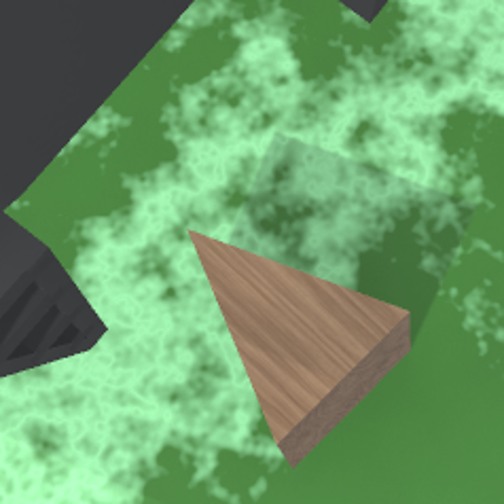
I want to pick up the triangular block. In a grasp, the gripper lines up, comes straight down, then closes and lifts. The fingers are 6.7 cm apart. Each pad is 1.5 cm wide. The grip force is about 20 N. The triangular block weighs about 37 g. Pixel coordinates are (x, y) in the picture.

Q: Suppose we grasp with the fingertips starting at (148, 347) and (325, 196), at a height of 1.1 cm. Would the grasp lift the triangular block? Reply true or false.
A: true
